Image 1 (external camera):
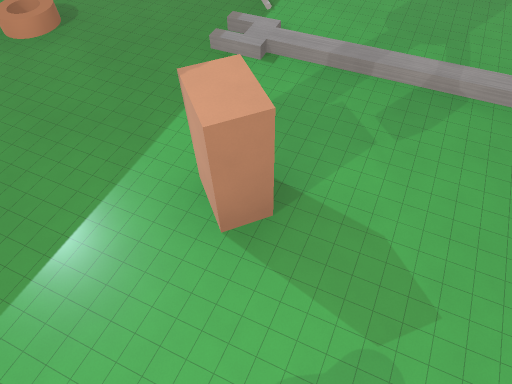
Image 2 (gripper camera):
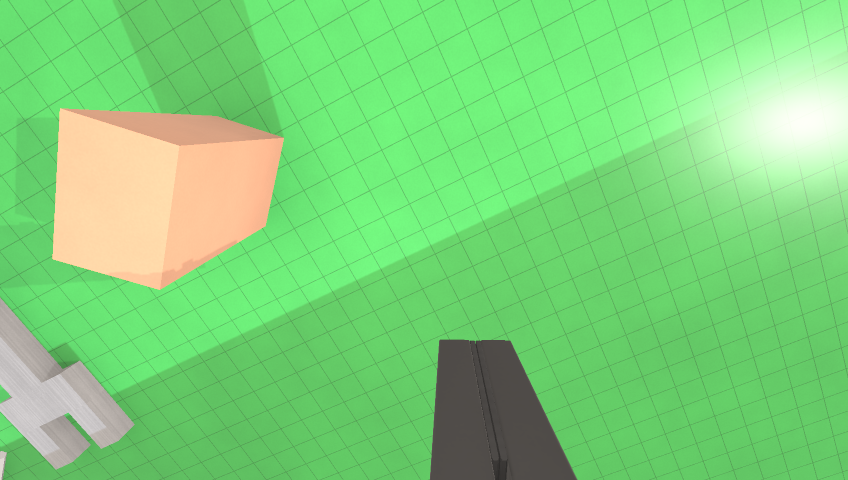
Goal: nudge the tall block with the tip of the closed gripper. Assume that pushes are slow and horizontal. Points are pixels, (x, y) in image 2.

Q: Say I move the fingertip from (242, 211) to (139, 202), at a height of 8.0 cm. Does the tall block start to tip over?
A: Yes
